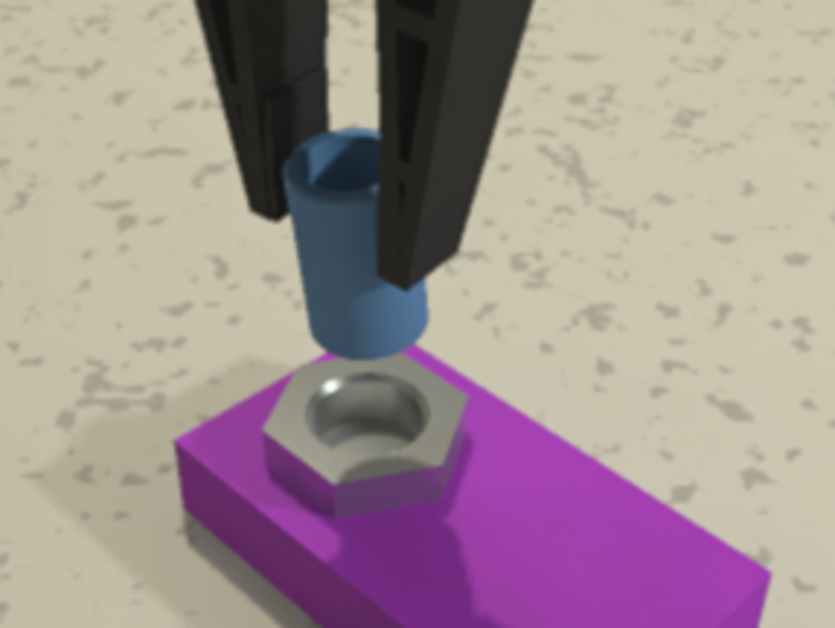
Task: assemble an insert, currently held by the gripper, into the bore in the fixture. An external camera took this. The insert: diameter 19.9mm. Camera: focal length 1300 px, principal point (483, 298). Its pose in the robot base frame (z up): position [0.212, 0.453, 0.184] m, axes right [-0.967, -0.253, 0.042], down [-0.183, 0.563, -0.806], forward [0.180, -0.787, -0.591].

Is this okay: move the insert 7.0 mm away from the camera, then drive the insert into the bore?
Not yet. Tilt the insert's upper end 5° right and 4° away from the camera, pivoting on its lower end. Then make that move, and slide it straight in.

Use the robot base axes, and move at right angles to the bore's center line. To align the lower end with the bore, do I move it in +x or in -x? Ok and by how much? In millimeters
+x, 2.7 mm

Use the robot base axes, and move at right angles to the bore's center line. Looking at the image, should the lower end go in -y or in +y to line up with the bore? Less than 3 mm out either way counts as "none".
-y

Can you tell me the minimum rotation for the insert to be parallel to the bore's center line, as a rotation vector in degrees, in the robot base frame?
[5, -3, 0]
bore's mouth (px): (367, 412)
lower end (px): (369, 319)
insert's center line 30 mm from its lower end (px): (350, 170)
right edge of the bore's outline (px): (423, 411)
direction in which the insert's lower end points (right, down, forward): [0.04, 0.76, 0.65]
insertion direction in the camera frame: [-0.04, 0.81, 0.59]
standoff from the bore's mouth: 26.6 mm
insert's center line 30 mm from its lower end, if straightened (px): (367, 162)
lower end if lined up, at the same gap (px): (365, 294)
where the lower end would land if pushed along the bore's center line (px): (370, 438)
